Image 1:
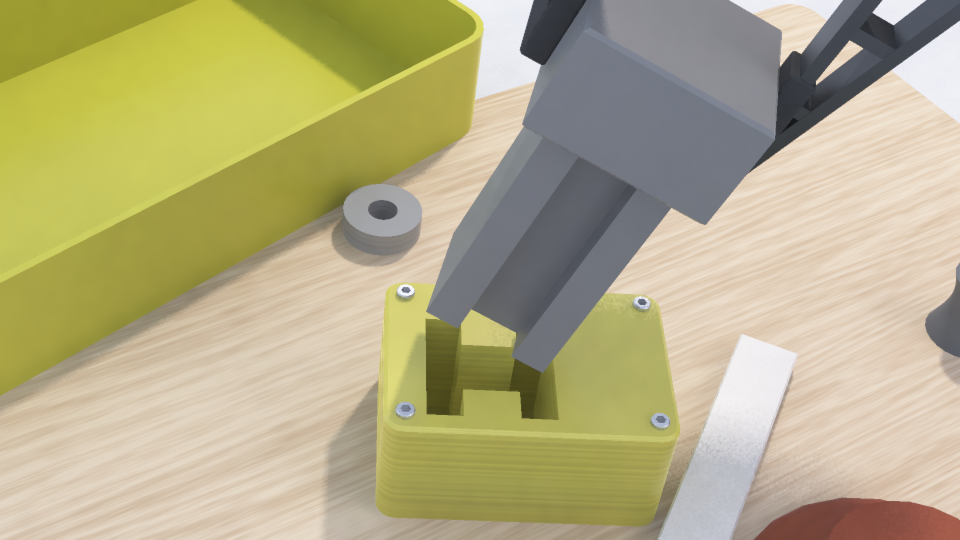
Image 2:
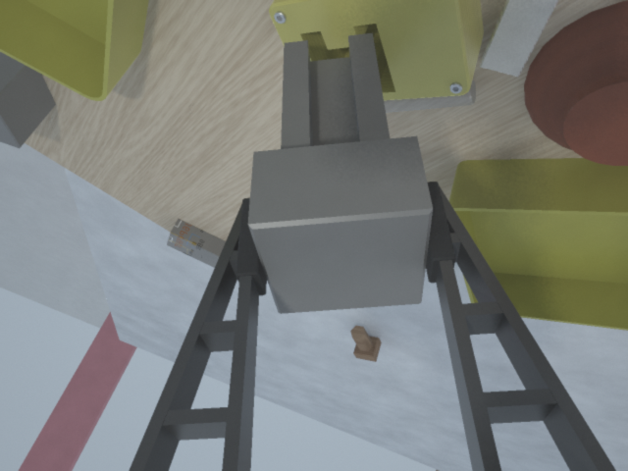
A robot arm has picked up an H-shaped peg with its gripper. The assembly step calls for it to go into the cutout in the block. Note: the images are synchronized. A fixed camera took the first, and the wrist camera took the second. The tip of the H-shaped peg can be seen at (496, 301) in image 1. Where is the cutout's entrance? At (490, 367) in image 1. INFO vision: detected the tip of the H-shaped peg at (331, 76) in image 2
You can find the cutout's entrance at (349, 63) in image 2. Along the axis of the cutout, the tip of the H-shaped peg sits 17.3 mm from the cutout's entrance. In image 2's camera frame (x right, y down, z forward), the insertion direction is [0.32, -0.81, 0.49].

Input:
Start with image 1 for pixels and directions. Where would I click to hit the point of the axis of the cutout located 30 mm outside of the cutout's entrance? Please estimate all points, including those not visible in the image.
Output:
(503, 286)

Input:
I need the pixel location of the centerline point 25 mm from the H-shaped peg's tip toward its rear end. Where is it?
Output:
(542, 236)

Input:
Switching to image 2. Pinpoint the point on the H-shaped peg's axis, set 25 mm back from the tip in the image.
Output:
(334, 116)

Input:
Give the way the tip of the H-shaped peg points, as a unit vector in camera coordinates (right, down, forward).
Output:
[-0.02, -0.79, 0.61]

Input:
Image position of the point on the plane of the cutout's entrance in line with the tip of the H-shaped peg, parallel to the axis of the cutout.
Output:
(343, 48)

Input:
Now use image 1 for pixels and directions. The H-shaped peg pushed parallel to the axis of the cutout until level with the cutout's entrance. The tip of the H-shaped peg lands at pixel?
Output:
(489, 347)

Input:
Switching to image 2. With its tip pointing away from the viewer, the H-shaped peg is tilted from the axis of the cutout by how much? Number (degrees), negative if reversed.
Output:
13

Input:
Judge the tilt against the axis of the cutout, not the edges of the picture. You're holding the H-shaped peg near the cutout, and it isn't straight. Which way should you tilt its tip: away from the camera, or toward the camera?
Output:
toward

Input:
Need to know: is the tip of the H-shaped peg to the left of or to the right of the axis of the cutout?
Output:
left

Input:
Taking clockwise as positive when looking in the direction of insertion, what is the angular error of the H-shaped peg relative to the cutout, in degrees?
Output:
14°

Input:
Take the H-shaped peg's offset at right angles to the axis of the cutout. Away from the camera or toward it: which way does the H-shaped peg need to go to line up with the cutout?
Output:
away

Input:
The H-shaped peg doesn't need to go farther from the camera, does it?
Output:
Yes, it does.
